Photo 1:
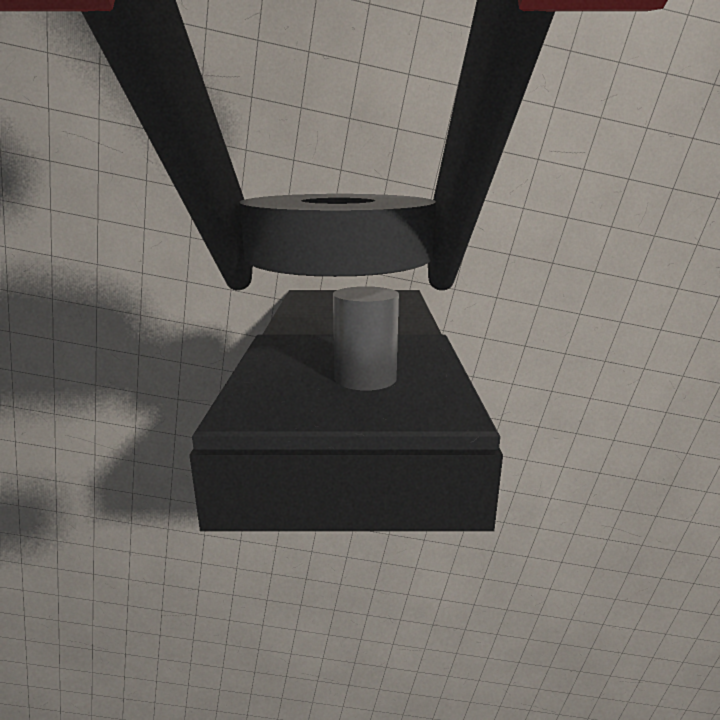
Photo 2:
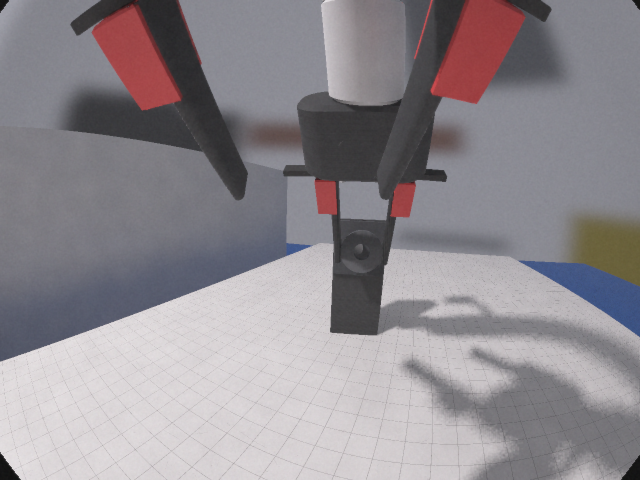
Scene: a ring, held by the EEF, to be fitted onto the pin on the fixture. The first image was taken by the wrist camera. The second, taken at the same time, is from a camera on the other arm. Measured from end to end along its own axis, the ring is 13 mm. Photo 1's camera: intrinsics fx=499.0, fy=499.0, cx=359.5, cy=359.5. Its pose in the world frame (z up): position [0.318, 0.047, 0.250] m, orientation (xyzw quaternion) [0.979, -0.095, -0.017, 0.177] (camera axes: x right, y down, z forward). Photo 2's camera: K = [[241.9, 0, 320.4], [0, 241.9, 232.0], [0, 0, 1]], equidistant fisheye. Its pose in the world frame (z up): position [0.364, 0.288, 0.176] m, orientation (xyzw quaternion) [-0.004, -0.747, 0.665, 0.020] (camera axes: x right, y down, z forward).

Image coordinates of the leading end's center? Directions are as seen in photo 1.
[339, 256]

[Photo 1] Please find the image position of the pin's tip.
[365, 293]

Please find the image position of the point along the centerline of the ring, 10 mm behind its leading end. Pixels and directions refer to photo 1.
[338, 213]

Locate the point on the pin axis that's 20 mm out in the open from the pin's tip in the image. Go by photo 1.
[366, 209]

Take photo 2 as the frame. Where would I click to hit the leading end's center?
[361, 250]

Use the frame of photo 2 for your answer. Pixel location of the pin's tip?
[355, 248]

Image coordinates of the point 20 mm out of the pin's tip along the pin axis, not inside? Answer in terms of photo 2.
[355, 251]

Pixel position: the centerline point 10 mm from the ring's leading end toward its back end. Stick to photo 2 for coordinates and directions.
[361, 251]

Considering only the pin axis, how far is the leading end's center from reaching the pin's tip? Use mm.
9.2 mm

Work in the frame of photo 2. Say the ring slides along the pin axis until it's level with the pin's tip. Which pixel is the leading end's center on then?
[361, 248]

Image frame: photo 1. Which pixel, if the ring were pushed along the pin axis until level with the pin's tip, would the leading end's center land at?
[339, 293]

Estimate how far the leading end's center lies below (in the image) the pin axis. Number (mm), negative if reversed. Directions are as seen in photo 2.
0.5

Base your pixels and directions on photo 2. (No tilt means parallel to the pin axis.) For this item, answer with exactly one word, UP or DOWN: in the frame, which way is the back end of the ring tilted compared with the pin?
UP

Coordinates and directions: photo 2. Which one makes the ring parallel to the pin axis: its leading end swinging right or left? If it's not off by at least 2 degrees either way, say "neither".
neither

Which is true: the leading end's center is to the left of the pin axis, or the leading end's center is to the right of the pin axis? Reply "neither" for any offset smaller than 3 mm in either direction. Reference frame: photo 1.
left

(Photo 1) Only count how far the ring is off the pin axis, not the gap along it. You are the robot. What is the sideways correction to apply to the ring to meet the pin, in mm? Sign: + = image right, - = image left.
+6.6 mm

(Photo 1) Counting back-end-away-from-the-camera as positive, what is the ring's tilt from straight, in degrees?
-2 degrees

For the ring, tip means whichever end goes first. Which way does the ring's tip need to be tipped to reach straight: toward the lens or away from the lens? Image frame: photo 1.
Toward the lens, by 2°.
